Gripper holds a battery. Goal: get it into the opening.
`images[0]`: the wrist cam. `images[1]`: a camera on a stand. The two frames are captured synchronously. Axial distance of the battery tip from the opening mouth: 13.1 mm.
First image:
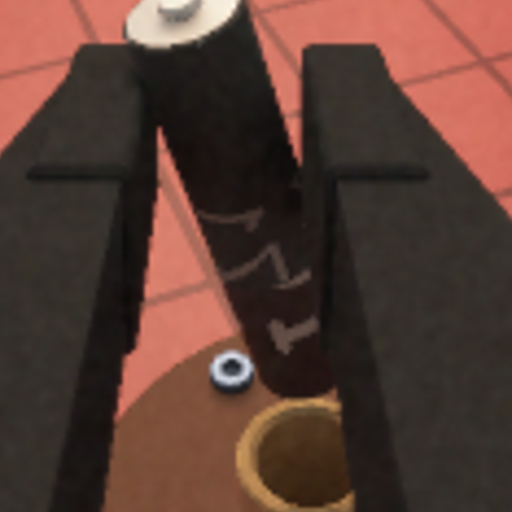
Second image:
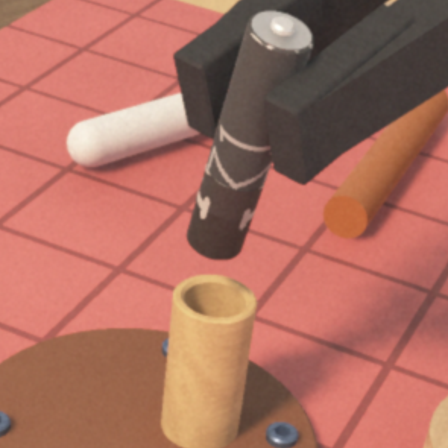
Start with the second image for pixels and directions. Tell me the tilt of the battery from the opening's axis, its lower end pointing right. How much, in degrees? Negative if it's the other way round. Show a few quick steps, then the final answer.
Lower end at (214, 241)
30 mm back along its center line: (257, 105)
If it were straight, that would be at (232, 83)
The difference has a component of 27.3 px right
At about 6.16 px/mm, that's 27.3 / 6.16 = 4.4 mm
Its rear end leans asin(4.4 / 30) = 8° that way, so its lower end points left
Final answer: -8
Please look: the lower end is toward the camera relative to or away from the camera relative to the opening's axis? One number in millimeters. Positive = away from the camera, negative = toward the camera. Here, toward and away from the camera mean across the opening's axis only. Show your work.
The second image: lower end at (214, 241), opening at (215, 297)
The first image: lower end at (307, 361), opening at (310, 455)
Let g be the gap along the axis, d the offset away from the second image's camera, and s the offset to the right in the second image
s ≈ -1.5 mm
In the second image it looks 9.8 mm out along the axis: 0.83 g + 0.56 d = 9.8
In the first image it looks 9.4 mm out along the axis: 0.57 g - 0.58 d - 0.58 s = 9.4
Solving: g = 13.1 mm, d = -1.9 mm
Final answer: -1.9
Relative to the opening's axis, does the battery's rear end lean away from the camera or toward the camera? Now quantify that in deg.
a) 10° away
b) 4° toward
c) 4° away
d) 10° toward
d
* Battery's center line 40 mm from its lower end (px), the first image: (196, 50)
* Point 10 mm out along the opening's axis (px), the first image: (309, 398)
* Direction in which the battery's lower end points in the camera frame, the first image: [0.27, 0.76, 0.59]
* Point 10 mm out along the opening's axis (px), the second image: (221, 251)
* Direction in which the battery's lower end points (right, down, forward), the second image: [-0.24, 0.58, 0.77]
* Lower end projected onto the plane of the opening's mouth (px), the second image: (207, 301)
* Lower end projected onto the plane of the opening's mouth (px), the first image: (307, 437)
